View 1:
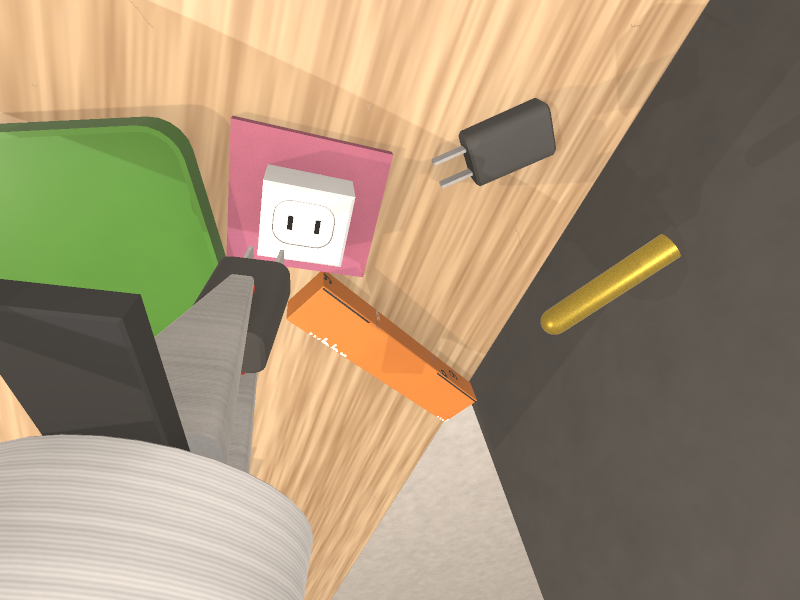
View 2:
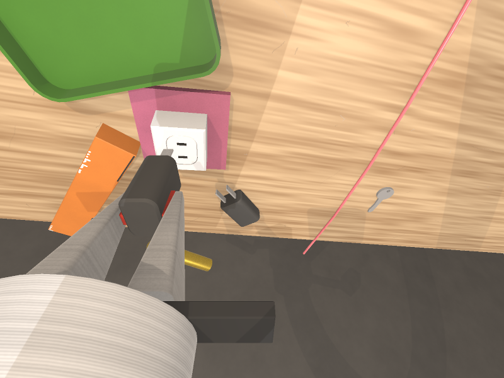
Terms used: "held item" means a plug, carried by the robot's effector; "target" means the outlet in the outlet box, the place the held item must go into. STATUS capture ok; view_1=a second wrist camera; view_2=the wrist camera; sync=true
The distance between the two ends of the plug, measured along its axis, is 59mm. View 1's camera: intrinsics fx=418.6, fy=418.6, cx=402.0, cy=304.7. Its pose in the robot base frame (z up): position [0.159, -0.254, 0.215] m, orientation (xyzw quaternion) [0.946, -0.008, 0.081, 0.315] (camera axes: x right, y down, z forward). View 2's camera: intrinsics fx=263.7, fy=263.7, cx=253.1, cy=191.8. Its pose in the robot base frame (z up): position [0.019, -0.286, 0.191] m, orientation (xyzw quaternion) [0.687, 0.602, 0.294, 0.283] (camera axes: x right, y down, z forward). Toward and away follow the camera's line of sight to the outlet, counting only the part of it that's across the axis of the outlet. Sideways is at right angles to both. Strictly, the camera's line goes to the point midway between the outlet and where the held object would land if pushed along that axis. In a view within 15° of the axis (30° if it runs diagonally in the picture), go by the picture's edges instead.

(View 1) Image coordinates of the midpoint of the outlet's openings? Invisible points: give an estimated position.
[303, 225]

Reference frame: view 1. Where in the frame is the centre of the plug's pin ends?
[267, 253]

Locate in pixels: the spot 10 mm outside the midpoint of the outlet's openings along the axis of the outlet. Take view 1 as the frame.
[303, 234]

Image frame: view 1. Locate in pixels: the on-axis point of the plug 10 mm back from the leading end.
[261, 267]

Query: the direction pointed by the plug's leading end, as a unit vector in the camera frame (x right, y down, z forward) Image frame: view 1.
[0.00, -0.64, 0.77]

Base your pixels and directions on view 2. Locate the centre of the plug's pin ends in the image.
[170, 157]

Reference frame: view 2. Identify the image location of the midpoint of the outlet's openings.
[182, 150]

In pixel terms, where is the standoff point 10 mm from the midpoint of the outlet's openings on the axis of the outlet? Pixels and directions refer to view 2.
[180, 159]

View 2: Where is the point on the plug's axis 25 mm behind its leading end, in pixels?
[160, 180]

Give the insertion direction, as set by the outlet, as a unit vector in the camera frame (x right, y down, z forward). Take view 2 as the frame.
[-0.06, -0.74, 0.67]

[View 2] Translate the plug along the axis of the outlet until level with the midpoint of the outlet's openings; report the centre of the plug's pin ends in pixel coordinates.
[175, 135]

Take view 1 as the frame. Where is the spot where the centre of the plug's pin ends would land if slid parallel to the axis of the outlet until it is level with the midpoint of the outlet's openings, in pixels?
[272, 227]

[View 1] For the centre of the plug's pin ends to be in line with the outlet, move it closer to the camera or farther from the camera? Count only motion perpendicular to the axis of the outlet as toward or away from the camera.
closer

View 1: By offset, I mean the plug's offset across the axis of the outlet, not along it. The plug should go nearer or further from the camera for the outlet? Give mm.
Nearer, 3.9 mm.

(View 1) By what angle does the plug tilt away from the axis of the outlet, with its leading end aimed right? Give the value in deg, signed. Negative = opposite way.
+8

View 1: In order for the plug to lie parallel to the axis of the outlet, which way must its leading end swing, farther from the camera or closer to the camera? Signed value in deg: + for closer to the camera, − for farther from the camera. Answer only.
-5

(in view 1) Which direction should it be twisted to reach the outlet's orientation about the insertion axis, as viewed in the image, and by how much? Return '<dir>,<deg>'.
clockwise,7

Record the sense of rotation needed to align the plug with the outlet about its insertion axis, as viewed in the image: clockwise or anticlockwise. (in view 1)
clockwise
